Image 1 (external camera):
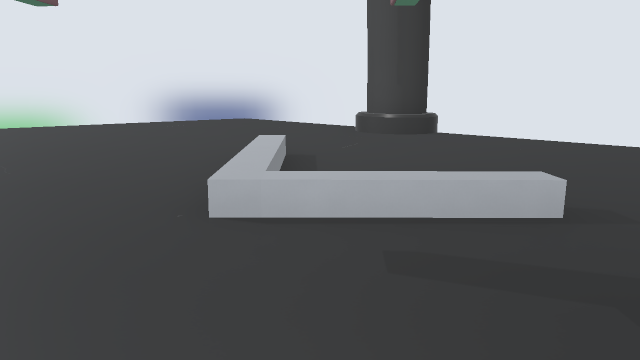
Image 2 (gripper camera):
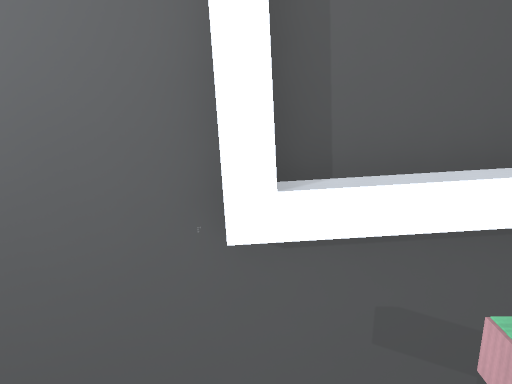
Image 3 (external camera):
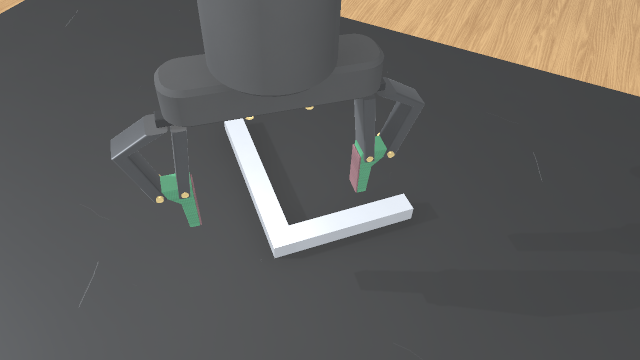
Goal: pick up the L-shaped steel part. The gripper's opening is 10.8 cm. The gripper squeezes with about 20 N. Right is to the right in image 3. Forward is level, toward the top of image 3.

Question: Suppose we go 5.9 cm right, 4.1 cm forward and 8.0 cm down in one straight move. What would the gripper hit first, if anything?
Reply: The L-shaped steel part
